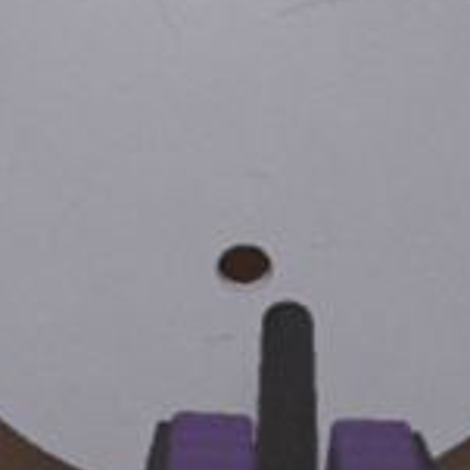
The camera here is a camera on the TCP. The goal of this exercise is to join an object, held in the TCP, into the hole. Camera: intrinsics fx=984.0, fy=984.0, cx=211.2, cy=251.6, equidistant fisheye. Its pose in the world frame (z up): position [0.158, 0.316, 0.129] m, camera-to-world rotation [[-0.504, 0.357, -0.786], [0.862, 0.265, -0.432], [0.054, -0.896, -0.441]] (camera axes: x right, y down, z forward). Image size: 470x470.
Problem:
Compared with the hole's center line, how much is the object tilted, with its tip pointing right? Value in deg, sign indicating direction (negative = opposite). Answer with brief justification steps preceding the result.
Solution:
Tip at (287, 323)
20 mm back along its center line: (287, 415)
If it were straight, that would be at (299, 415)
The difference has a component of 12.4 px left
At about 9.09 px/mm, that's 12.4 / 9.09 = 1.4 mm
Its rear end leans asin(1.4 / 20) = 4° that way, so its tip points right
Answer: 4
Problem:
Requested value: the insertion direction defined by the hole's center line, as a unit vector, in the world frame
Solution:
[-0.86, -0.50, 0.00]
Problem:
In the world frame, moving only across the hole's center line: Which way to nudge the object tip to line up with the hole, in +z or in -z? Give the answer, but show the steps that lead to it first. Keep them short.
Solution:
Move right ≈ -4.9 mm, along [-0.50, 0.85, 0.17]
Move away from the camera ≈ -3.6 mm, along [-0.08, 0.14, -0.99]
z: -4.9 × 0.17 + -3.6 × -0.99 = 2.7 mm
Answer: +z
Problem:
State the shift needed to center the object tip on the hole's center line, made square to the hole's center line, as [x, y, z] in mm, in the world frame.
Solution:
[2.7, -4.7, 2.7]
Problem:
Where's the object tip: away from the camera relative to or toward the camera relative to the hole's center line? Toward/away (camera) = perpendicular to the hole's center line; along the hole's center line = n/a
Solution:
Away
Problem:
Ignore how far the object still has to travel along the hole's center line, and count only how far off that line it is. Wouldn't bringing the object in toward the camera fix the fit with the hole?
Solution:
Yes
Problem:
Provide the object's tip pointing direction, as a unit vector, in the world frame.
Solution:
[-0.90, -0.44, 0.00]
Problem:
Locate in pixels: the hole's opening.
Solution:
(244, 269)
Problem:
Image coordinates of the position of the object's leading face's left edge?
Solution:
(261, 325)
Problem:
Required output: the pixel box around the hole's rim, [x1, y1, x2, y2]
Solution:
[216, 243, 272, 293]
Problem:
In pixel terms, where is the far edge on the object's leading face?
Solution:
(289, 345)
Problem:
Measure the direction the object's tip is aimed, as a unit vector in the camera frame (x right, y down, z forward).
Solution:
[0.07, -0.44, 0.89]
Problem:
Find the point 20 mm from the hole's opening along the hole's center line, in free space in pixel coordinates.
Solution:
(249, 347)
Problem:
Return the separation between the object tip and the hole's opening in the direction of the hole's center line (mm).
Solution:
9.3
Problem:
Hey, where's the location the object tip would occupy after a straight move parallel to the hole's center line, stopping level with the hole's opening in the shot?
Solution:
(282, 288)
